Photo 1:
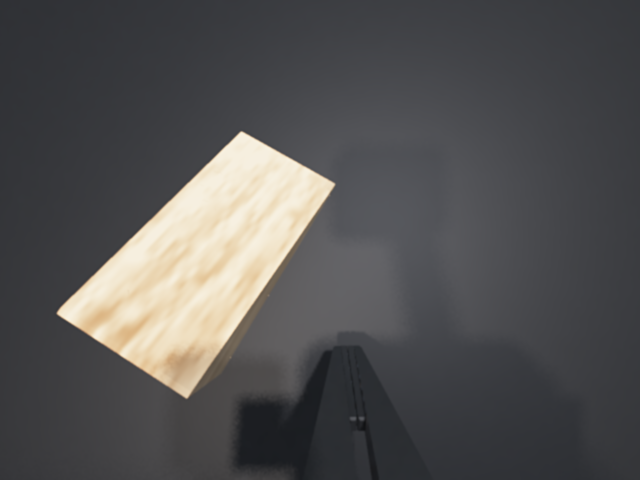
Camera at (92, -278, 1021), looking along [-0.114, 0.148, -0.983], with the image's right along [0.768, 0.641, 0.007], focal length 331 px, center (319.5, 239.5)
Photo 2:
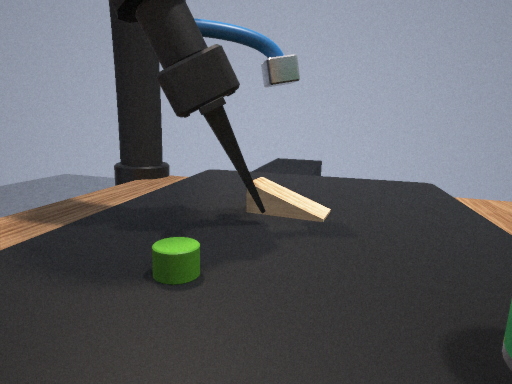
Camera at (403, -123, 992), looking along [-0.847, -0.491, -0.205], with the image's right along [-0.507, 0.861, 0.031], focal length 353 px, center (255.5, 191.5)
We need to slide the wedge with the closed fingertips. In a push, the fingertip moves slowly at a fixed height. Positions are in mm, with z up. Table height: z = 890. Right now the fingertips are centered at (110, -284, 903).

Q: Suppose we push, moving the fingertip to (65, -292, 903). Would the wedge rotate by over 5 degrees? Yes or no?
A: No

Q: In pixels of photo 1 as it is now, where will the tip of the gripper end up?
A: (233, 284)

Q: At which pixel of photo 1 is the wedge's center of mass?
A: (207, 268)

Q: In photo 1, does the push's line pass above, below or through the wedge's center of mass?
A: Through it

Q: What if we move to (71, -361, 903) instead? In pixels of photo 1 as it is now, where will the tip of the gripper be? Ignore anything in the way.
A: (100, 461)

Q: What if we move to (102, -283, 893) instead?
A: (328, 329)
